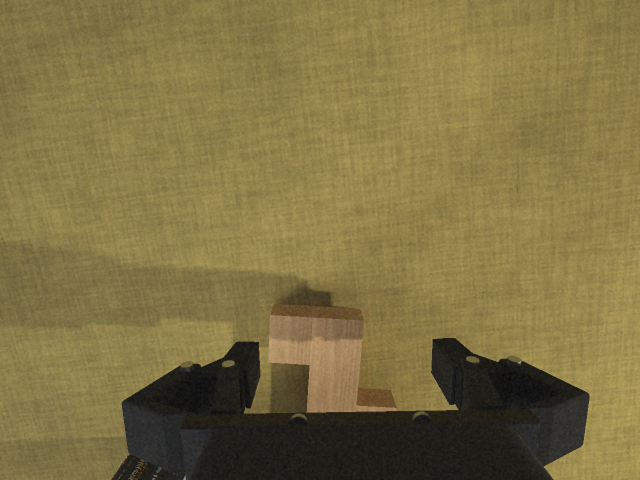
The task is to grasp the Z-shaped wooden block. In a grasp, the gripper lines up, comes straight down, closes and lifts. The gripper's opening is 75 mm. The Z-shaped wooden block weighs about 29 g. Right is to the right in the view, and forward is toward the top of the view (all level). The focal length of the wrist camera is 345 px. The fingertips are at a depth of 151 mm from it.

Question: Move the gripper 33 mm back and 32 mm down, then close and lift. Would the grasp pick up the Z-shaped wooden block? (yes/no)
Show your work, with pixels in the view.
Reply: Open fingertips: (272, 383) and (410, 381)
Their height above the table: 9 mm
Way in: clear.
The fingers overlap it by 7 mm from their tips.
Width at the pads: 27 mm
Once gripped, the pads press on it head-on.
Weight: about 29 g
Center of mass: (332, 376), 3 mm horizontally from the middle of where it's gripped
The pads can hold that.
Answer: yes

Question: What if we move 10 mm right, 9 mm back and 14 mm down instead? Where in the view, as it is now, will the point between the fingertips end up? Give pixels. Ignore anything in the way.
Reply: (364, 359)
